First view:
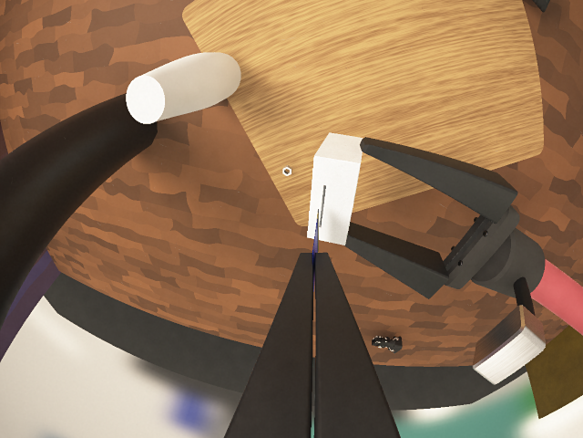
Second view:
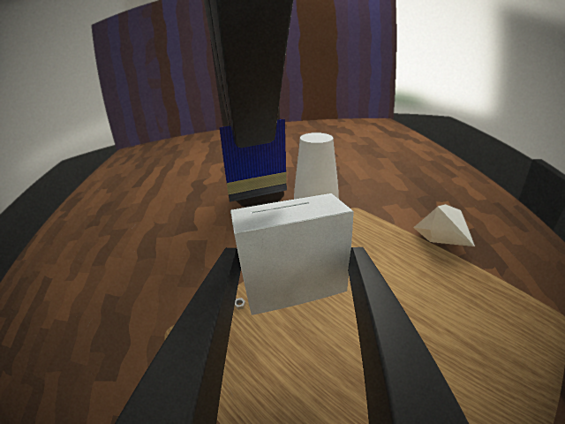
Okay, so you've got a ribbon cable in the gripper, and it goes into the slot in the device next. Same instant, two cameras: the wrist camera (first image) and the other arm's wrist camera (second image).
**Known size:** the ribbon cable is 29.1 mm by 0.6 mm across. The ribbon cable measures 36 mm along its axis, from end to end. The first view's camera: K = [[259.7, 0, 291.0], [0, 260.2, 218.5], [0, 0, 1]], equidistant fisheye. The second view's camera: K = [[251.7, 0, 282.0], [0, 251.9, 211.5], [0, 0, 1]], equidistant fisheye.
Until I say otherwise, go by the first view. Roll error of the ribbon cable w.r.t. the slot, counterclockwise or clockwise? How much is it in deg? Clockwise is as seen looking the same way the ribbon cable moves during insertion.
Counterclockwise, 6°

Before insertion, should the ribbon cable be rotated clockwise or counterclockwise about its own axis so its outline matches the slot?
Clockwise

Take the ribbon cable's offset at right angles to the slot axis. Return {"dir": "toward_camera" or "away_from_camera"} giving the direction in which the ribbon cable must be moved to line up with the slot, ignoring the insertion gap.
{"dir": "toward_camera"}

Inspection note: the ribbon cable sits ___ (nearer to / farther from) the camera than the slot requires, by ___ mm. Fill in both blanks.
Farther from, 10.2 mm

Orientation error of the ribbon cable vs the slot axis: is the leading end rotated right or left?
Left

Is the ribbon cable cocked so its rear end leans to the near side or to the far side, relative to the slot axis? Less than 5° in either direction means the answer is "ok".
ok

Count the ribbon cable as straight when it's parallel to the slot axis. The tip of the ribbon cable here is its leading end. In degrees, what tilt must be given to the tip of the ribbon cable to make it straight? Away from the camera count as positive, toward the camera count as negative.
-2°
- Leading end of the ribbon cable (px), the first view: (318, 229)
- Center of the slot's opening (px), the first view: (322, 207)
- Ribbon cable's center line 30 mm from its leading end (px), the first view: (314, 264)
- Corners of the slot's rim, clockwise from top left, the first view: (323, 185), (326, 185), (320, 228), (318, 227)
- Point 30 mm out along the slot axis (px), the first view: (310, 237)
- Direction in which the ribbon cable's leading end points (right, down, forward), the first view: [0.15, -0.55, 0.82]
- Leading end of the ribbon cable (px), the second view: (258, 195)
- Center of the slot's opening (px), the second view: (280, 207)
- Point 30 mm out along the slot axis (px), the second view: (275, 148)
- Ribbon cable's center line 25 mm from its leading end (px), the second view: (254, 146)
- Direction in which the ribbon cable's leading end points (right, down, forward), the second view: [0.03, 0.84, 0.54]
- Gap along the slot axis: 0.83 cm
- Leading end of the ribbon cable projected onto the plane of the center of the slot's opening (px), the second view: (260, 211)
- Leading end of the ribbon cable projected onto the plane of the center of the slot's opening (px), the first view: (321, 222)

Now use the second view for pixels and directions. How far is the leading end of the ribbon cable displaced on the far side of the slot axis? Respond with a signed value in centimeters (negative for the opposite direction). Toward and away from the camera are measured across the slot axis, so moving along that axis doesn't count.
-0.21

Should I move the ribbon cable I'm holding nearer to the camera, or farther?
I should move it farther.
